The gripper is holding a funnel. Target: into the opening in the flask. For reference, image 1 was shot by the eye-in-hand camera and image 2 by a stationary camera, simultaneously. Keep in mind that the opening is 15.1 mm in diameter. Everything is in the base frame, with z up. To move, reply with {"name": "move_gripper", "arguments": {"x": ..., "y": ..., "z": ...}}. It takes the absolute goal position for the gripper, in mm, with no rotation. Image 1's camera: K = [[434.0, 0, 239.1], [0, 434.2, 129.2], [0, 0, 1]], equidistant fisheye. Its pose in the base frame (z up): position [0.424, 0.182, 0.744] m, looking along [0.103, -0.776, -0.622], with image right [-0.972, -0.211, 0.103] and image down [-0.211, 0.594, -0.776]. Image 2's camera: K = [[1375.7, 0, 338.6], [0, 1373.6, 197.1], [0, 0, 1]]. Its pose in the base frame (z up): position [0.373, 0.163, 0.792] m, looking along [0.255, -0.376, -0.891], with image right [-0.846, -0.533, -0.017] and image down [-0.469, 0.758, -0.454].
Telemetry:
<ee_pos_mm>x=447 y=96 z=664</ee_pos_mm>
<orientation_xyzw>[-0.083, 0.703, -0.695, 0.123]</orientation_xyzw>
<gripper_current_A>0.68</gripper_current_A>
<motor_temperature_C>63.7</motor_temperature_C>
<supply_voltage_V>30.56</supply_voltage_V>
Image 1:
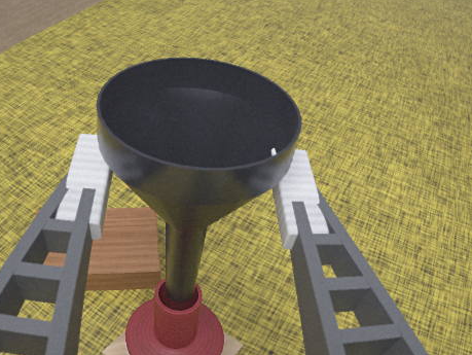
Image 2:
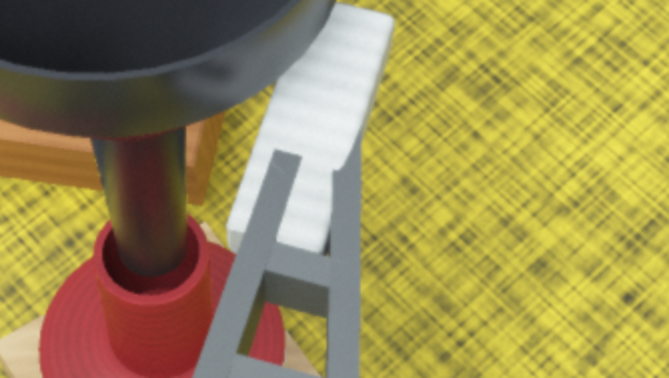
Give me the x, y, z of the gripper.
x=447 y=96 z=664
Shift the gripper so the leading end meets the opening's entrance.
{"name": "move_gripper", "arguments": {"x": 448, "y": 96, "z": 662}}
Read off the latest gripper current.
0.68 A
